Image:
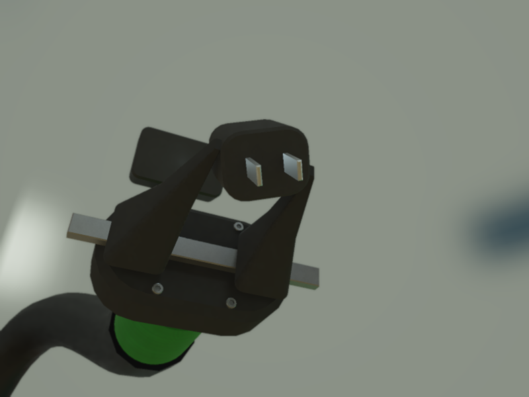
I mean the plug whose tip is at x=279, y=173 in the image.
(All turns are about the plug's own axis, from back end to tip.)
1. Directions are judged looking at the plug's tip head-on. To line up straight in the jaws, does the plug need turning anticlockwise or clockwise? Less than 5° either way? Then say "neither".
Clockwise
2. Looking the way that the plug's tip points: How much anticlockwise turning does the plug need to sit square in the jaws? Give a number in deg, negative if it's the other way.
22.4
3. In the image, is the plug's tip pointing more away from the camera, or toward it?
Toward
